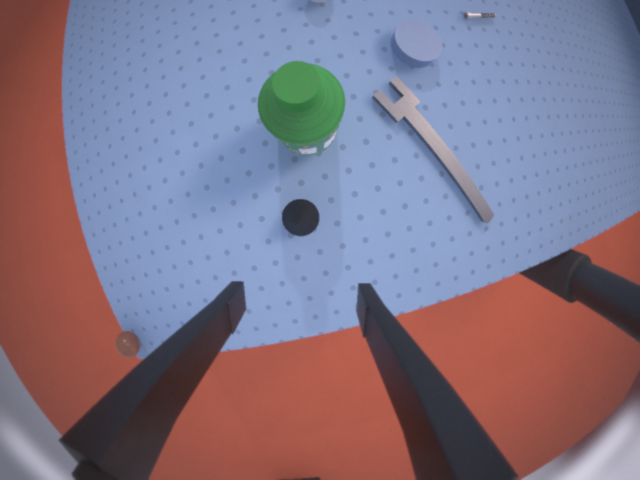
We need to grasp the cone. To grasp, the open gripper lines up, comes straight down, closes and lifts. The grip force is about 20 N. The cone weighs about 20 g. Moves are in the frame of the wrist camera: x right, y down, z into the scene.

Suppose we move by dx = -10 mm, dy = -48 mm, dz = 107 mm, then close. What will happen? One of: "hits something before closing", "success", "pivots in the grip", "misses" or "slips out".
misses

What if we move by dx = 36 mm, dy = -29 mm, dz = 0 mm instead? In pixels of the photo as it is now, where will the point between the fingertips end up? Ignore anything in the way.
(365, 245)

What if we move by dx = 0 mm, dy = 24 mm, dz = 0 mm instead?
(300, 337)

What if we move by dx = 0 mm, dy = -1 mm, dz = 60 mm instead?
(305, 280)

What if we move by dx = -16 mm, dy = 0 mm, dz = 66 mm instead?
(286, 279)
